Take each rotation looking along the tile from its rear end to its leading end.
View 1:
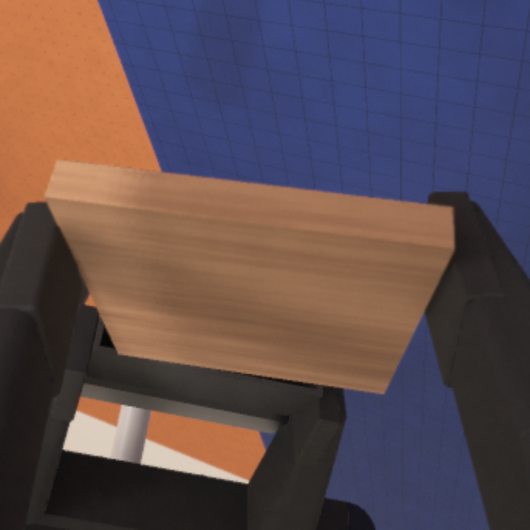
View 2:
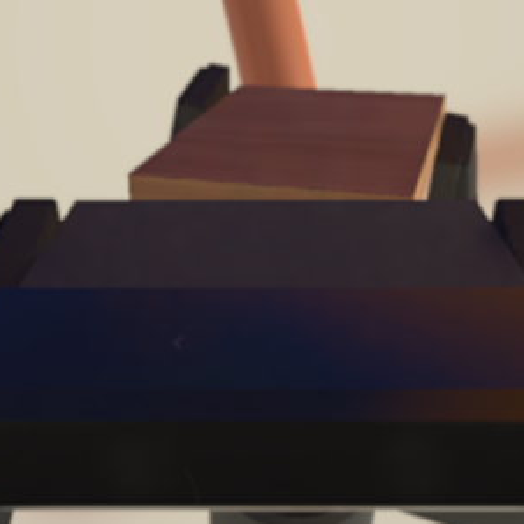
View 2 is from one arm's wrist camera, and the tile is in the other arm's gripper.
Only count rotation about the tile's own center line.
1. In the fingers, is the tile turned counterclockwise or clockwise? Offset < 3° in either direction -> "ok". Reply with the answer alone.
clockwise
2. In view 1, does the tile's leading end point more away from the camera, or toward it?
away
